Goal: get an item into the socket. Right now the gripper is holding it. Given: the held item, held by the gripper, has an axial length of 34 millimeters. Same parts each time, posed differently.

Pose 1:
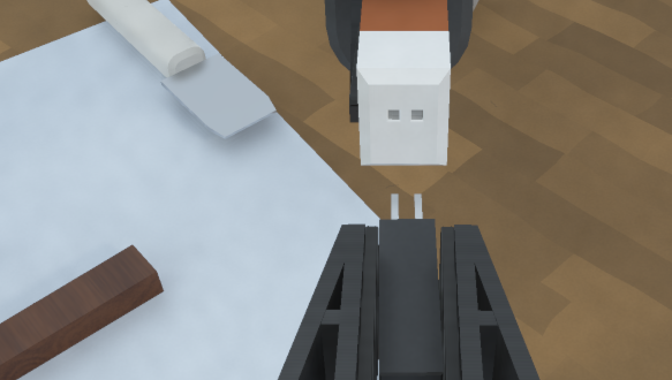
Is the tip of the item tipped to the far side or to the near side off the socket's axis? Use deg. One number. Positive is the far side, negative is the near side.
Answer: -3

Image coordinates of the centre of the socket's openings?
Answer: [405, 115]

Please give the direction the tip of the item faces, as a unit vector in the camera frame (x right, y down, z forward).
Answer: [-0.01, -0.71, 0.71]

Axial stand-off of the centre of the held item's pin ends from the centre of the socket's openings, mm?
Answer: 7.9 mm

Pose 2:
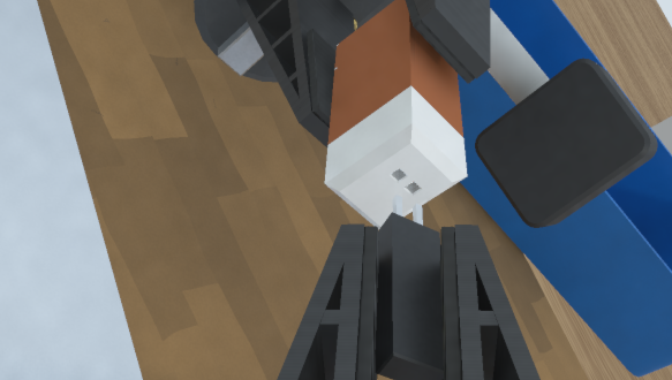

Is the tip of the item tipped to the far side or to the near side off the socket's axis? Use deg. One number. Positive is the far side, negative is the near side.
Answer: +2

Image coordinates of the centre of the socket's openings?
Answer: [405, 182]

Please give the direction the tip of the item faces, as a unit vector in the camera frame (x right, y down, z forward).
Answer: [-0.01, -0.64, 0.77]

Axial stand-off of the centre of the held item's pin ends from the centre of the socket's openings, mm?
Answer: 6.6 mm

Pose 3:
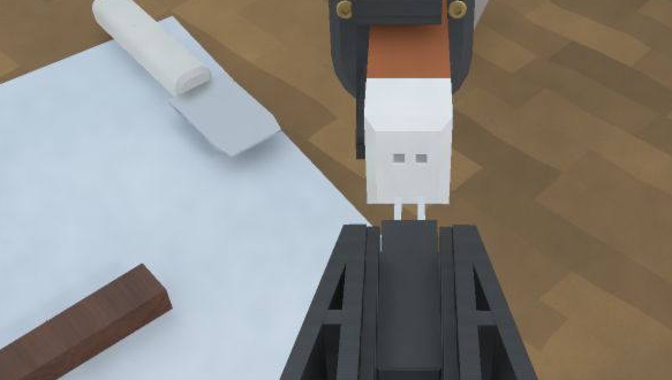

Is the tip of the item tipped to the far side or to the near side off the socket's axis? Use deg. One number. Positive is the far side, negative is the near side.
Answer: 0

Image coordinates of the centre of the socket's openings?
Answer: [409, 159]

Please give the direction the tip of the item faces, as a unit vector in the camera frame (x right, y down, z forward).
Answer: [0.02, -0.67, 0.74]

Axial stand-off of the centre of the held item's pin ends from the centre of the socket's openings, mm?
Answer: 9.7 mm

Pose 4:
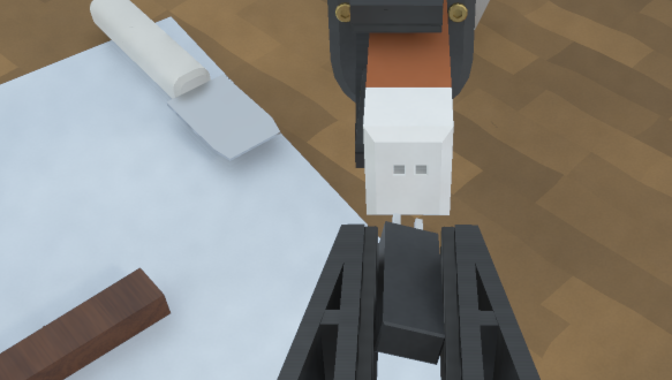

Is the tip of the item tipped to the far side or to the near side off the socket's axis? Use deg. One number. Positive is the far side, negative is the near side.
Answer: +16

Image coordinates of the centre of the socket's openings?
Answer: [409, 170]

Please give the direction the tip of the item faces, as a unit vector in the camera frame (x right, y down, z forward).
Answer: [0.00, -0.44, 0.90]

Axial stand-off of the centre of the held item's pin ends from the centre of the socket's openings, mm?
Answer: 7.0 mm
